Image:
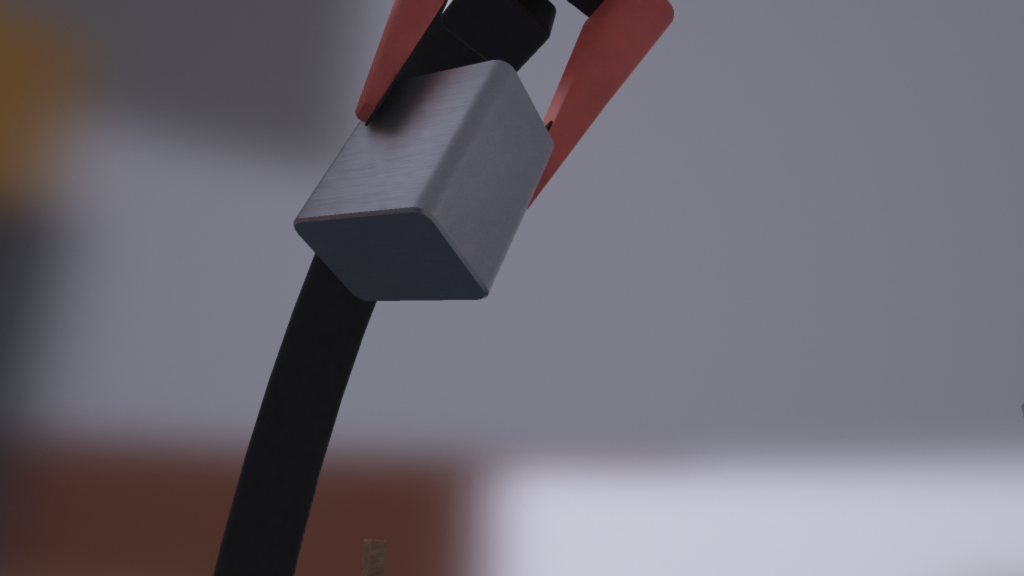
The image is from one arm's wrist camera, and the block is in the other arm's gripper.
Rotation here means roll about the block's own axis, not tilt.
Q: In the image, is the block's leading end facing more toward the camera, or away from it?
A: toward
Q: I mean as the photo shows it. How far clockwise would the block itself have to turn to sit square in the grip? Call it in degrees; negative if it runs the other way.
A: -31
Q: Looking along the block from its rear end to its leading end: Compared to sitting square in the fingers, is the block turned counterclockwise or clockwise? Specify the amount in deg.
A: 31° counterclockwise
